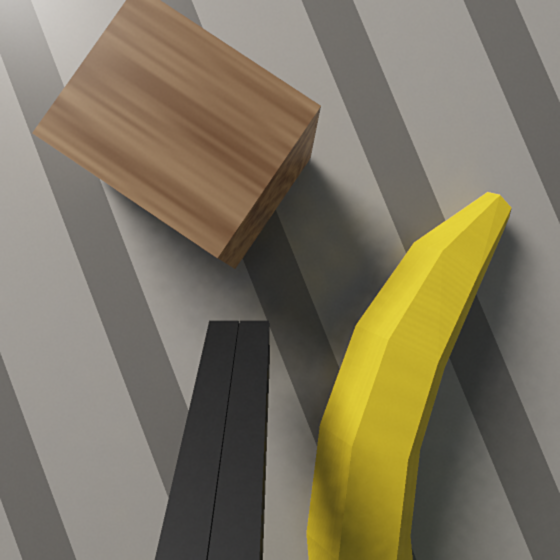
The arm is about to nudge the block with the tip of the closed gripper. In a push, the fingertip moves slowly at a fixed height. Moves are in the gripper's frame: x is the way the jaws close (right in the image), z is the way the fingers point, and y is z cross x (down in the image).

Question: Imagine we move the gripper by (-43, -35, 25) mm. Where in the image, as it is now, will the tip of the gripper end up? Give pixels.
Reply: (67, 157)

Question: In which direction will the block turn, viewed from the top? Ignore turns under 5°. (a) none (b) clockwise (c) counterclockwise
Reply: b
